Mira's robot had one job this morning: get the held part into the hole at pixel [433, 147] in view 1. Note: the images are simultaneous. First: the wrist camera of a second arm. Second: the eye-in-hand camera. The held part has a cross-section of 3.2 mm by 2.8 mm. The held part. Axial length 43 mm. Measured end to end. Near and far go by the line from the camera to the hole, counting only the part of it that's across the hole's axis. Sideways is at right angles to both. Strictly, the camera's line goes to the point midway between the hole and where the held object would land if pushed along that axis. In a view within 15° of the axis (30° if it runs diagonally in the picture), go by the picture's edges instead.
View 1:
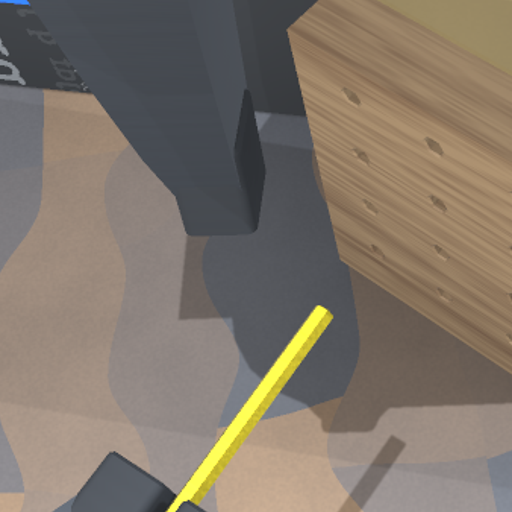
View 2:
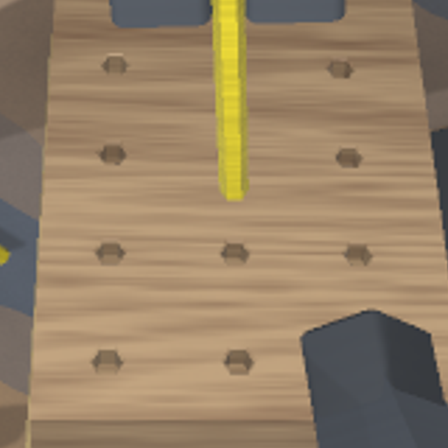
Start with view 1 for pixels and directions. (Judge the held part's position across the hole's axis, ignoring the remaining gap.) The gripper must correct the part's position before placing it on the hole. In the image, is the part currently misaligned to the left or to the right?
To the right

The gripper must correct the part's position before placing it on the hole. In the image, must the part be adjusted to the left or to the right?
To the left

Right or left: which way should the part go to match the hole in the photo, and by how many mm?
Left, 4.5 mm

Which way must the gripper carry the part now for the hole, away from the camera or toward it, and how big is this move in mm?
Toward the camera, 4.0 mm.

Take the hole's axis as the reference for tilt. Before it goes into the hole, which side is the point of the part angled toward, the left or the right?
It's angled toward the left.

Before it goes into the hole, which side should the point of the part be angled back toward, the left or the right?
It should be angled back toward the right.
